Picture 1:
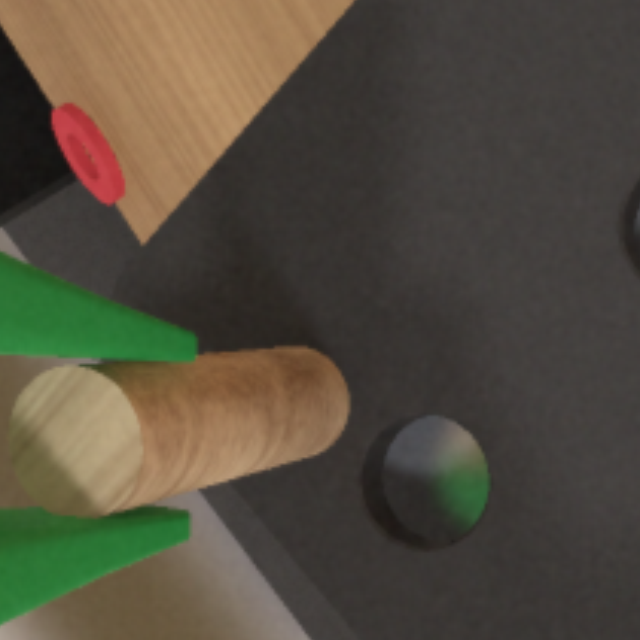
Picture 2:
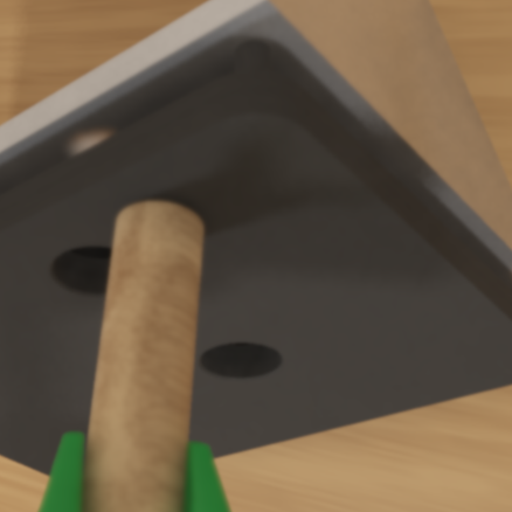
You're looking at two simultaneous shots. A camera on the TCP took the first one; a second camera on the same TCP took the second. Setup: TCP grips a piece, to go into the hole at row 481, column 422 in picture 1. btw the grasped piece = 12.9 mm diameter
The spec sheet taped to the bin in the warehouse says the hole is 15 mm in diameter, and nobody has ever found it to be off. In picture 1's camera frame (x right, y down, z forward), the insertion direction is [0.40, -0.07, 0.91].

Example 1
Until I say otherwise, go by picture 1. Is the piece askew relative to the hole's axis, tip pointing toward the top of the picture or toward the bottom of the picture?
Up
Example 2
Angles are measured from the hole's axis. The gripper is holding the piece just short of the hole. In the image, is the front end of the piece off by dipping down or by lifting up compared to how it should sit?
up
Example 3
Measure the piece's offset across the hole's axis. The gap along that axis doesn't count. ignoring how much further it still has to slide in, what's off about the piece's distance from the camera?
it's too far
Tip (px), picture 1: (296, 402)
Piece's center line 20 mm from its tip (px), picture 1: (221, 416)
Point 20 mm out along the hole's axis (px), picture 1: (358, 492)
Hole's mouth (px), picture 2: (98, 272)
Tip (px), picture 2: (159, 226)
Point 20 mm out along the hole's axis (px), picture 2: (91, 386)
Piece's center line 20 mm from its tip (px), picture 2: (147, 347)
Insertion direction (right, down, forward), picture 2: [0.07, -0.83, 0.56]
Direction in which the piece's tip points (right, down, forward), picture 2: [0.14, -0.83, 0.54]
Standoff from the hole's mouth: 0.6 mm
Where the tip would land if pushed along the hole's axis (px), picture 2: (159, 223)
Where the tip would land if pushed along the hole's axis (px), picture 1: (299, 402)
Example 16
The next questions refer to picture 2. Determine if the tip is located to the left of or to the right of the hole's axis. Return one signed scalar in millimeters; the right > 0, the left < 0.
9.2
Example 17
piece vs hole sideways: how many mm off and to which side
9.2 mm, right
